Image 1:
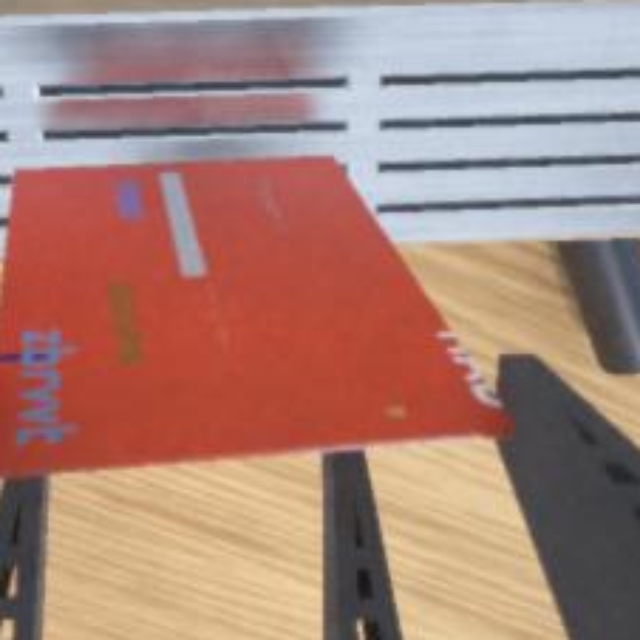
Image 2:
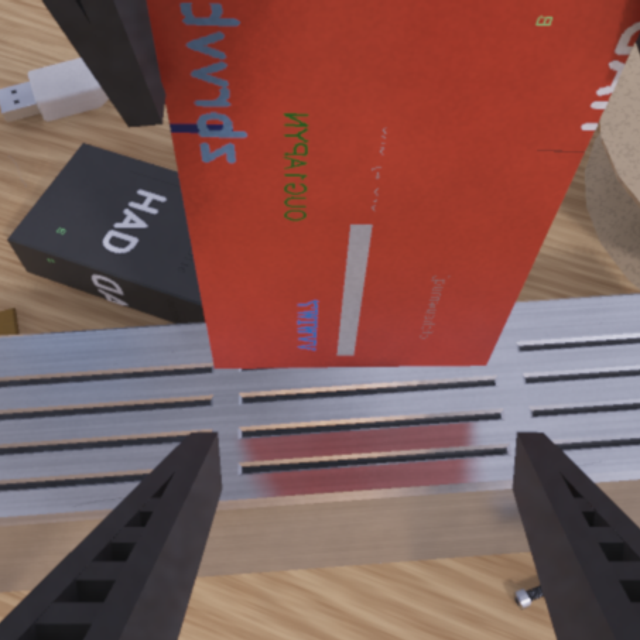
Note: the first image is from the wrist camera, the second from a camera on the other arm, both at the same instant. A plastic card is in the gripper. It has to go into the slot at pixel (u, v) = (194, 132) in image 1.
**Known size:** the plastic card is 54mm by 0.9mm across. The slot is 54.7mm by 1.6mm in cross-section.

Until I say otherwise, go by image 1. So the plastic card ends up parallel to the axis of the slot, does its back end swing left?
yes
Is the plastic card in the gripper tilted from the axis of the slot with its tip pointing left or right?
left
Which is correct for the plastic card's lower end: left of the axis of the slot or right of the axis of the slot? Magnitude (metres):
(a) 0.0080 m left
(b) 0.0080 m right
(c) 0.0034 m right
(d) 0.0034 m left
d
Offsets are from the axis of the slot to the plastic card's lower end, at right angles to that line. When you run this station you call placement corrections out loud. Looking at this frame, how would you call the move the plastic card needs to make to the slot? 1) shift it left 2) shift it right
2
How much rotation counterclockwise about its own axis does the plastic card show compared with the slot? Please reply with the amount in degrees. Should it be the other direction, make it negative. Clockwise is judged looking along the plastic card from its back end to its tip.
-1.0
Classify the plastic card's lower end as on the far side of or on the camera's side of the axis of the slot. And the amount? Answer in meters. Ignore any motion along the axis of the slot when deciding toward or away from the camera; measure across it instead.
far side, 0.0017 m
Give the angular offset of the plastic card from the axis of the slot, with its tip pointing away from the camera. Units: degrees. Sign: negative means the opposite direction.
-2.5
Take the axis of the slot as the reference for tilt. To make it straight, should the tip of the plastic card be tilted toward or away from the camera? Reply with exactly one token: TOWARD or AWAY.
AWAY
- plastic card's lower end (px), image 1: (176, 164)
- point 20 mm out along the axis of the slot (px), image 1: (196, 165)
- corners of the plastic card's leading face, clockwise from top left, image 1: (22, 168), (324, 154), (324, 159), (23, 173)
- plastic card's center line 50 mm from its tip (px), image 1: (212, 294)
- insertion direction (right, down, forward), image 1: [-0.06, -0.40, 0.91]
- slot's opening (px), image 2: (369, 389)
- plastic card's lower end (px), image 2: (352, 365)
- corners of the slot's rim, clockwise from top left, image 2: (245, 395), (491, 378), (492, 384), (245, 401)
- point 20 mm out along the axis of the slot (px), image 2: (368, 339)
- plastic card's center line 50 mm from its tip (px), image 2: (376, 200)
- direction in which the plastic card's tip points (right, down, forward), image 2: [-0.08, 0.45, 0.89]
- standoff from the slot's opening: 0.0135 m
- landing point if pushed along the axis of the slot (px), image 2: (354, 397)
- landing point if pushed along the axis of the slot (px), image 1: (176, 141)
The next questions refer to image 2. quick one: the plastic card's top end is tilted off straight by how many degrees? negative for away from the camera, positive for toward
+2.3°
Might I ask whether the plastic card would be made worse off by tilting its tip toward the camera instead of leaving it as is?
No
